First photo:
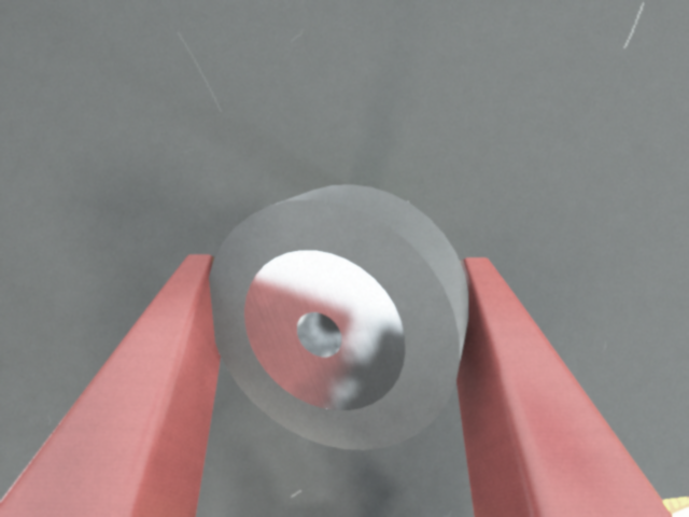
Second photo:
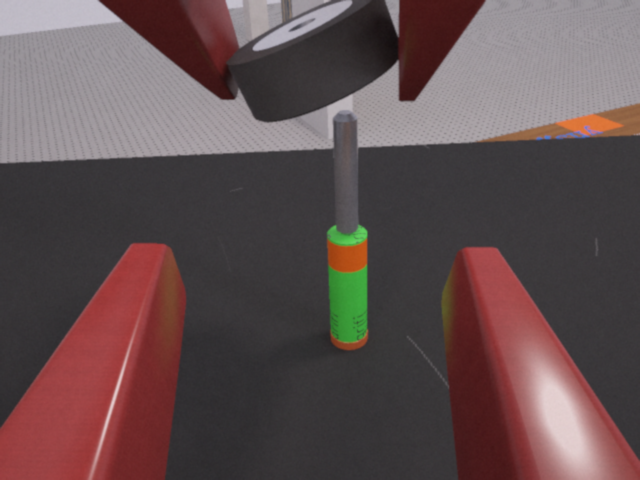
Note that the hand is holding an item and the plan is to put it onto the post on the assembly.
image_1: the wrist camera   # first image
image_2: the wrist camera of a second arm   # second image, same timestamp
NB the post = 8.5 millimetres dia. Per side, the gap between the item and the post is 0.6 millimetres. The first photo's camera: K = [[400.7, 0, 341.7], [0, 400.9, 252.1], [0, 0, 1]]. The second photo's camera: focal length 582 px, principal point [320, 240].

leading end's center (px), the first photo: [353, 295]
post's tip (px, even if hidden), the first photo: [374, 280]
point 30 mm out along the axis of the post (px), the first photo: [386, 336]
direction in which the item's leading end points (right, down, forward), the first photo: [0.36, -0.29, 0.88]
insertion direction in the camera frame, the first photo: [0.00, -0.29, 0.96]
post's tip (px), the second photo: [344, 112]
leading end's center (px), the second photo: [326, 83]
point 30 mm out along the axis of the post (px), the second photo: [343, 19]
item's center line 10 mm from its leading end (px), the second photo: [314, 54]
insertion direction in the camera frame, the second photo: [0.04, 0.85, 0.52]
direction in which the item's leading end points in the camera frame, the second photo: [0.40, 0.80, 0.45]
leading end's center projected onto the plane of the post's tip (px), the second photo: [327, 112]
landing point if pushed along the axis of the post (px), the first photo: [352, 280]

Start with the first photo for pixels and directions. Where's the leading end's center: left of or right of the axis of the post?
left

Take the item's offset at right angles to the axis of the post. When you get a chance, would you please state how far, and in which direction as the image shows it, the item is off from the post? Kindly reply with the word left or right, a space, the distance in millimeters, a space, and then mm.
left 5.8 mm
